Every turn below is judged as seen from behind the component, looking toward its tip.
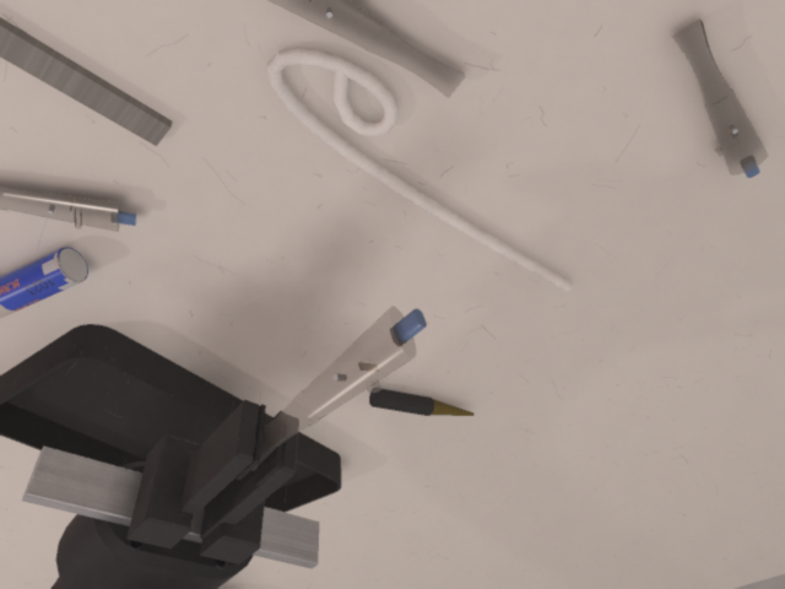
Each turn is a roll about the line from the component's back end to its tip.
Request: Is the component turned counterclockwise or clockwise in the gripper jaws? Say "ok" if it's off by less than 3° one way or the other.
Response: clockwise
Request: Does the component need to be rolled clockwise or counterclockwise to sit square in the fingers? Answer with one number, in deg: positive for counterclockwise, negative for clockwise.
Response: +21
